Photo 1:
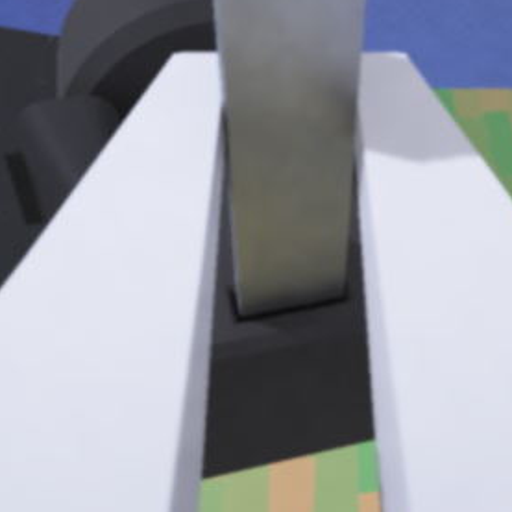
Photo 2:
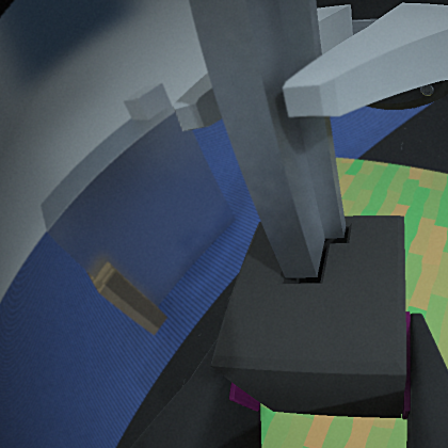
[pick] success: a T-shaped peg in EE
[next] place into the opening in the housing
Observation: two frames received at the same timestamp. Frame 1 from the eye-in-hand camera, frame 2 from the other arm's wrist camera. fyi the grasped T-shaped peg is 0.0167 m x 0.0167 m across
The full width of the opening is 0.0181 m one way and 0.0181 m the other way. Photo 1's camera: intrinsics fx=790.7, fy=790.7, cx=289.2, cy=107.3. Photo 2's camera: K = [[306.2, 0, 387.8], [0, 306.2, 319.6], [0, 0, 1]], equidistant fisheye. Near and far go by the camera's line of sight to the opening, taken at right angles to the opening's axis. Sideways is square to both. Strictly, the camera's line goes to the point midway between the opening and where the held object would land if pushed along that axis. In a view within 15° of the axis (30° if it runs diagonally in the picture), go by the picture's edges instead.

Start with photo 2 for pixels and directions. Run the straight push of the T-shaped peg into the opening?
Yes. It's lined up and straight, so push it straight in.
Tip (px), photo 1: (281, 264)
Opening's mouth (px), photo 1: (281, 264)
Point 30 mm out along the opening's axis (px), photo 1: (279, 134)
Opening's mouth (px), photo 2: (307, 251)
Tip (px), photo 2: (307, 250)
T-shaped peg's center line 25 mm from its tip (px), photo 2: (280, 159)
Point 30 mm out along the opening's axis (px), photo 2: (274, 137)
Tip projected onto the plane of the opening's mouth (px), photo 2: (307, 250)
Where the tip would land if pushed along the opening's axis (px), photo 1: (281, 265)
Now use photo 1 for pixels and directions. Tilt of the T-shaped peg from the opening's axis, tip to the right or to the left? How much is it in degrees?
0°
